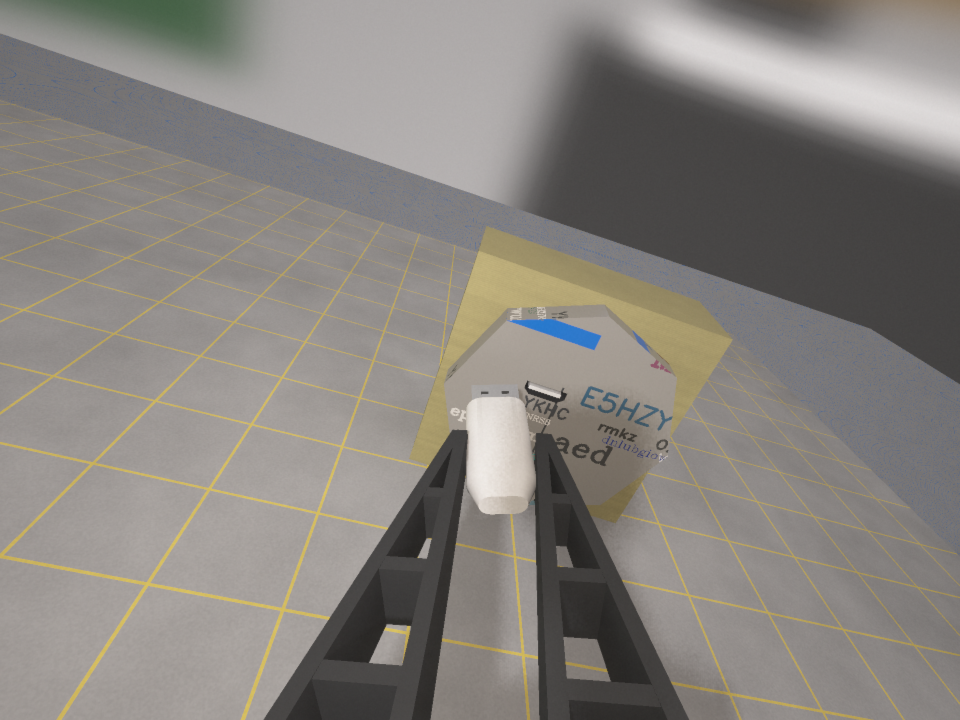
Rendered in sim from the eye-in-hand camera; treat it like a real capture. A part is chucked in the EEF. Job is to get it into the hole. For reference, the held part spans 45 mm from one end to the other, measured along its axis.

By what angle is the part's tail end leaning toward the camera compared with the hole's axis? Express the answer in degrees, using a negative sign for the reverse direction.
-6
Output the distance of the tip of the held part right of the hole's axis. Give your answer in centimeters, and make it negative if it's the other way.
-1.61
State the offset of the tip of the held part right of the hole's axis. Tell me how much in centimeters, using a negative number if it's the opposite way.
-1.61
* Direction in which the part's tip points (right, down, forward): [-0.02, -0.55, 0.83]
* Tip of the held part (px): (494,390)
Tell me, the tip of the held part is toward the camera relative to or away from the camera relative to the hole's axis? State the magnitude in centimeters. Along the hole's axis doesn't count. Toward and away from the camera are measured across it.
0.73 cm toward
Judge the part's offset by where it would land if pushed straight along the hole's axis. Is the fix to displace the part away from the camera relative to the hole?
Yes
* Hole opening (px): (544,392)
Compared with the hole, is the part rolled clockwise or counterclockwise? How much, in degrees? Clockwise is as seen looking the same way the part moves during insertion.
19° counterclockwise
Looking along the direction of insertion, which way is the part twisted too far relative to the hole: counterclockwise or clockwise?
counterclockwise
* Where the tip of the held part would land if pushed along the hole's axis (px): (496,372)
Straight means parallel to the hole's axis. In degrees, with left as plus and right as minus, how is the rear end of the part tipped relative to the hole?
-6°
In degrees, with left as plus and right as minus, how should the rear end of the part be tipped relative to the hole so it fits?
+6°
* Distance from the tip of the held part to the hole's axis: 1.77 cm
